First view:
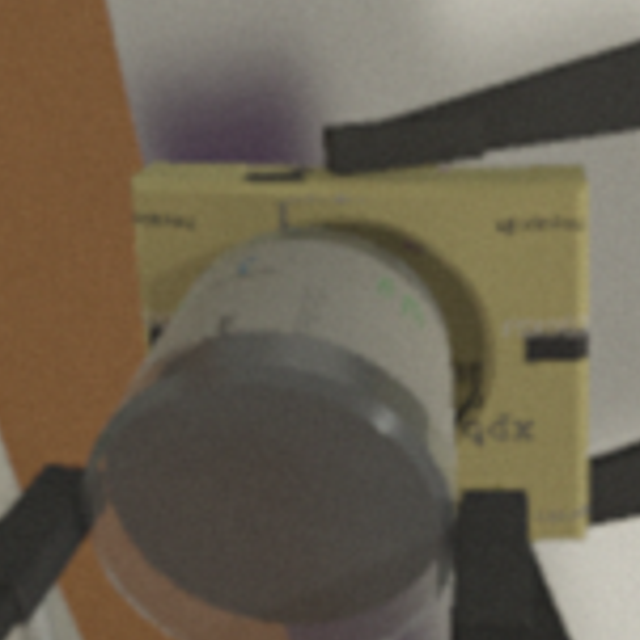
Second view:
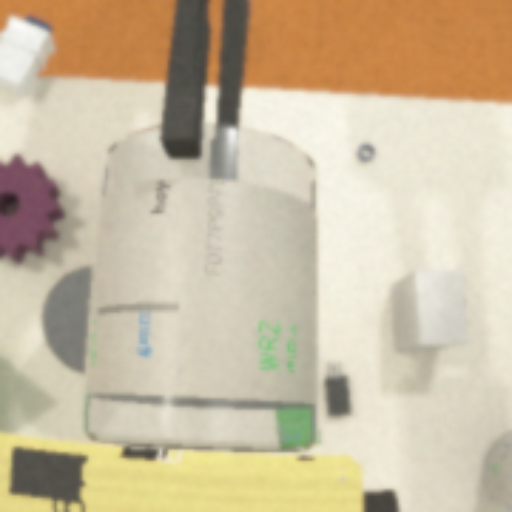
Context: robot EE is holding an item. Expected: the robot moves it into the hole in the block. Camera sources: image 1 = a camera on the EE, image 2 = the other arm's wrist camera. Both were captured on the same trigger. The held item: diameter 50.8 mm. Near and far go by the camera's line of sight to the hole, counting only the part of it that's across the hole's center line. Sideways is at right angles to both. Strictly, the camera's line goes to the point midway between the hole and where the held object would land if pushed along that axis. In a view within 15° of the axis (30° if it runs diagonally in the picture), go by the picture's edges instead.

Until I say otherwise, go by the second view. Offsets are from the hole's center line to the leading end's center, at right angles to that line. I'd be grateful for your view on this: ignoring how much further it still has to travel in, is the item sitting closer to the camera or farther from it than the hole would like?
farther
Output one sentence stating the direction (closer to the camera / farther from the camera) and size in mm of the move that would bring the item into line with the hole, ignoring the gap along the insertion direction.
Move it 5.7 mm closer to the camera.
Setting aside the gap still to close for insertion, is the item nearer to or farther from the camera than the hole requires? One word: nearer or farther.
farther
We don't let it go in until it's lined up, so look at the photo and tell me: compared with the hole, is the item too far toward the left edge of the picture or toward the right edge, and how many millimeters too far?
Toward the right edge, 2.8 mm
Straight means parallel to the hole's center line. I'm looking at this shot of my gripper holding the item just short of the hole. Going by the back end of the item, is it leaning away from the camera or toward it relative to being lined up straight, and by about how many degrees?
Toward the camera, 4°
